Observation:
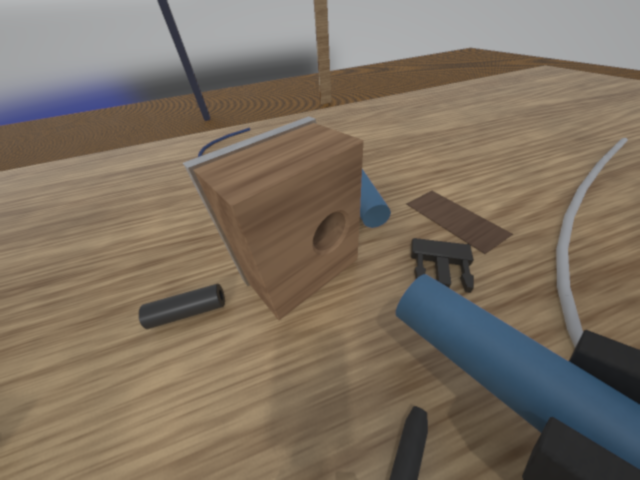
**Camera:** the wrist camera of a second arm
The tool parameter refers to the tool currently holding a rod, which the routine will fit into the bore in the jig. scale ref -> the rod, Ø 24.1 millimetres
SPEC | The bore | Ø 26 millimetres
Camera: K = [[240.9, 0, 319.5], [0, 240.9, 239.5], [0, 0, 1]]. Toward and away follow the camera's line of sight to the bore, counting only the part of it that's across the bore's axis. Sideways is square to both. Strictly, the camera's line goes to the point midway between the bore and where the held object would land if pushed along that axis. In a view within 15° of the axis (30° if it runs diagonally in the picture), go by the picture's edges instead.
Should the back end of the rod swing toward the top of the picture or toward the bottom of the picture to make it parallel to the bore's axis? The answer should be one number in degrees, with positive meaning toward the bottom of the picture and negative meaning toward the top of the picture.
1

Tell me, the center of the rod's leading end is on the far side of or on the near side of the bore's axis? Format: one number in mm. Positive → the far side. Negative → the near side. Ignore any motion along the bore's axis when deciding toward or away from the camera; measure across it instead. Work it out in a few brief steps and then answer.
Leading end at (412, 296), bore at (332, 233)
Gap along the axis ≈ 54.8 mm
Pushed straight in, it lands at (332, 237)
Its miss has a component of 2.7 px to the far side
Scale that way ≈ 0.93 px/mm
Offset = 2.7 / 0.93 = 2.9 mm
Final answer: 2.9

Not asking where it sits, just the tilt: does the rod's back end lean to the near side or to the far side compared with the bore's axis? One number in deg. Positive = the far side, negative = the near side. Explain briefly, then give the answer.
If it were straight, the rod would be seen about 79° from end-on
It's seen about 75° from end-on
Its back end leans 79 - 75 = 4° to the near side, so its leading end points to the far side
Final answer: -4

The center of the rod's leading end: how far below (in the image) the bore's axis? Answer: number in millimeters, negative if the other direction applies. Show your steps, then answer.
Leading end at (412, 296), bore at (332, 233)
Gap along the axis ≈ 54.8 mm
Pushed straight in, it lands at (332, 237)
Its miss has a component of 3.6 px toward the bottom of the picture
Scale that way ≈ 1.69 px/mm
Offset = 3.6 / 1.69 = 2.1 mm
Final answer: 2.1
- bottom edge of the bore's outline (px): (319, 251)
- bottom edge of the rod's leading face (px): (397, 316)
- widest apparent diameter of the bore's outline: 44 px
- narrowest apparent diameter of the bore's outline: 24 px
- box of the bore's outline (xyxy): [315, 213, 347, 252]
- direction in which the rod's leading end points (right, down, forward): [-0.62, -0.46, 0.63]
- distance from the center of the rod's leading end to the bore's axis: 3.6 mm
